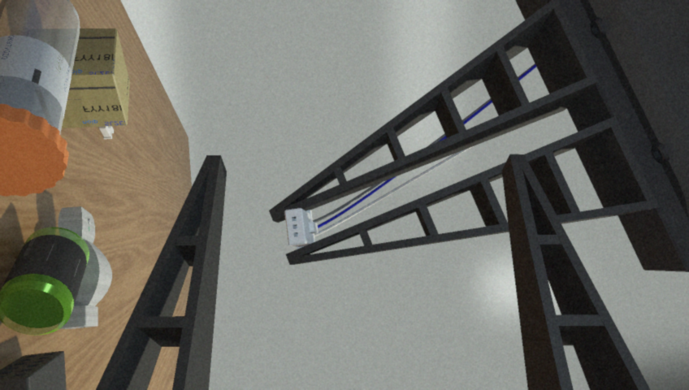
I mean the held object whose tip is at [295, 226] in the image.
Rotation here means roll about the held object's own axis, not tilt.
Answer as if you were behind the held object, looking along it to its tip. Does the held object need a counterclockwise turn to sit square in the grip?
No
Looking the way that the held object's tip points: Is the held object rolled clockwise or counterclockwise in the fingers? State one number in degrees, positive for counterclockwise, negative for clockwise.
+14
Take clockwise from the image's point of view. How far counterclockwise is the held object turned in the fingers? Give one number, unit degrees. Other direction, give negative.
-14
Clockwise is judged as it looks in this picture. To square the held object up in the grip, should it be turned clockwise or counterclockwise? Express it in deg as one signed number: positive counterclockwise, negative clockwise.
+14
